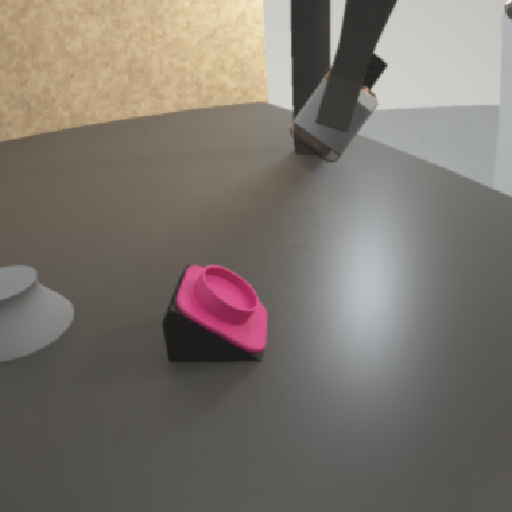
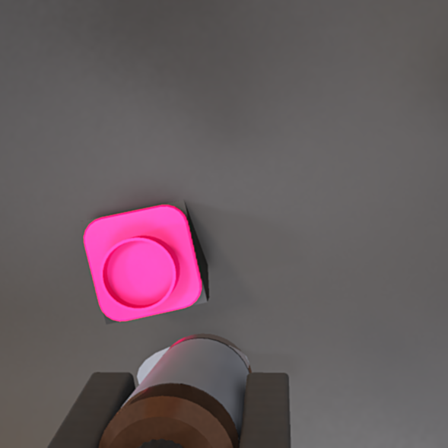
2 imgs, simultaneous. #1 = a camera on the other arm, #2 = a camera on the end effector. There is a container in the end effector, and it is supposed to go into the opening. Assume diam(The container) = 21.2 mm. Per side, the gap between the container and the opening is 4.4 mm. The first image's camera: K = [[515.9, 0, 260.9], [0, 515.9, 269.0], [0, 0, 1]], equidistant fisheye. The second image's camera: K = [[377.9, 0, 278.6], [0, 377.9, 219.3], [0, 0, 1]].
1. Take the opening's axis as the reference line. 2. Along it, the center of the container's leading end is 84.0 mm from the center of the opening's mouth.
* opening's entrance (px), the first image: [231, 287]
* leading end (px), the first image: [309, 148]
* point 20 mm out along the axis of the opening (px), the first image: [253, 257]
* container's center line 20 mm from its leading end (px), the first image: [341, 104]
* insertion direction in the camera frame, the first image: [-0.55, 0.74, 0.39]
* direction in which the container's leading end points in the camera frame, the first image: [-0.56, 0.77, 0.30]
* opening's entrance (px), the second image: [137, 274]
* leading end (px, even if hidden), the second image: [206, 376]
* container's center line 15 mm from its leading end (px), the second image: [188, 415]
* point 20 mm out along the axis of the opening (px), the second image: [122, 285]
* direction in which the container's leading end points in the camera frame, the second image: [0.03, -0.06, 1.00]
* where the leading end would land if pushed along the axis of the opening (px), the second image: [229, 287]
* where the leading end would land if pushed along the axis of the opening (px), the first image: [194, 312]

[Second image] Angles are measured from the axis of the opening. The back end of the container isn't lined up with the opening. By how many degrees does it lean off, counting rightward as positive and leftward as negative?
-5.7°

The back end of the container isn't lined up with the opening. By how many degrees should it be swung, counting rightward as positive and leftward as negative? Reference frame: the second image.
+5.7°

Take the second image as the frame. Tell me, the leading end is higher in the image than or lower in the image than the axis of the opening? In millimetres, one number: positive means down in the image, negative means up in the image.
6.3

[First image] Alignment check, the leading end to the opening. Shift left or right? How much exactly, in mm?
7.0 mm right

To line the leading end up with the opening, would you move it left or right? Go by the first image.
right
